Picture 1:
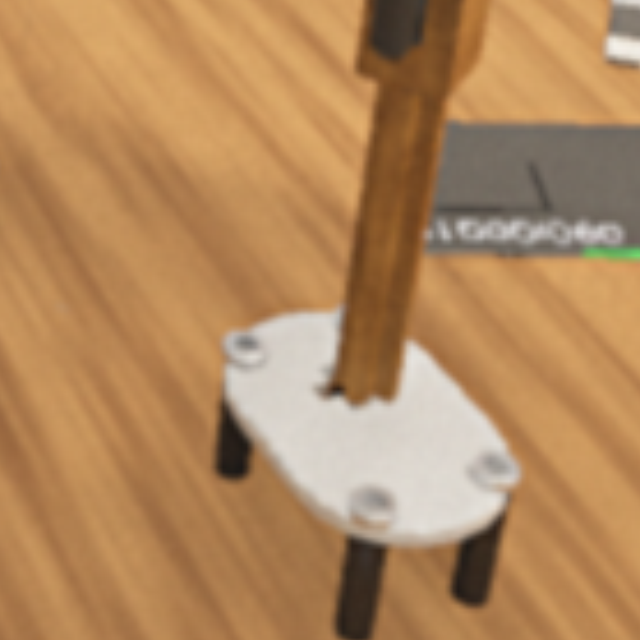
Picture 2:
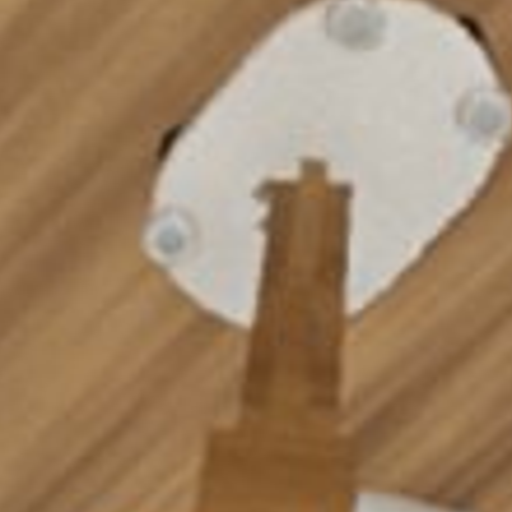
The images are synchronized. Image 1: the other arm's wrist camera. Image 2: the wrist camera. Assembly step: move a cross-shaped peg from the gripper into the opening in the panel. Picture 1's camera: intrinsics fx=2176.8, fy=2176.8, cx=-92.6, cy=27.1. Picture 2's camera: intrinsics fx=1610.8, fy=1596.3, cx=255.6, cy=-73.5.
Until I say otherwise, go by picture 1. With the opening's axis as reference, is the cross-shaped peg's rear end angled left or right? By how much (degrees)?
Right, 0.4 deg
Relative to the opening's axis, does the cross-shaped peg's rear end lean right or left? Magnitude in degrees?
Right, 0.4 deg
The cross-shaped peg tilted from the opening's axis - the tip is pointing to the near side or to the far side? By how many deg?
Near side, 4.8 deg
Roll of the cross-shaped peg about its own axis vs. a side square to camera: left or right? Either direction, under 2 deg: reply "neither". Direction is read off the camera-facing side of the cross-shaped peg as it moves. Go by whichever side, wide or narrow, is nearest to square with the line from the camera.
Left
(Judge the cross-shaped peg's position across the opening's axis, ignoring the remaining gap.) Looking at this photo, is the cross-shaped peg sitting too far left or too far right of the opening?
It's sitting too far right.
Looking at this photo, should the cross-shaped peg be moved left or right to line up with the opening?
It should be moved left.
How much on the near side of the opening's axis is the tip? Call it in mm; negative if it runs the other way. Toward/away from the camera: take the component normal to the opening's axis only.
3
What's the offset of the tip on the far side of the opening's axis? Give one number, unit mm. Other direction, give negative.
-3
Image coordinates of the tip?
(365, 388)
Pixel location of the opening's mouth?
(344, 385)
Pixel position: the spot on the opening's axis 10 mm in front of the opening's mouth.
(353, 323)
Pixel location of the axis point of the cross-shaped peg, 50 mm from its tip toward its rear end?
(423, 29)
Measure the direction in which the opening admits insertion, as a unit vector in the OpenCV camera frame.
[-0.01, 0.86, 0.52]
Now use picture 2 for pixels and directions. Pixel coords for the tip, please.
(313, 192)
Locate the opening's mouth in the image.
(290, 207)
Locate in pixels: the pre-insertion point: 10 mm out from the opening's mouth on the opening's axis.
(291, 258)
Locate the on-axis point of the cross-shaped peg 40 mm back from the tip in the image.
(285, 448)
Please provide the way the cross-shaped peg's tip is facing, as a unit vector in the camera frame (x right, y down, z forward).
[0.09, -0.35, 0.93]
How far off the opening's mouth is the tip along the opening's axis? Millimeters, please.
3 mm
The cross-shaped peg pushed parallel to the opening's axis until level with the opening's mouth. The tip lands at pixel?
(312, 179)
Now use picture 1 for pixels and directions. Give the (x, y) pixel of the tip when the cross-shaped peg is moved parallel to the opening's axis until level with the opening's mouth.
(362, 405)
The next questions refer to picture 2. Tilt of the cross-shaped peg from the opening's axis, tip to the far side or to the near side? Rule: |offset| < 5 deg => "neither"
neither
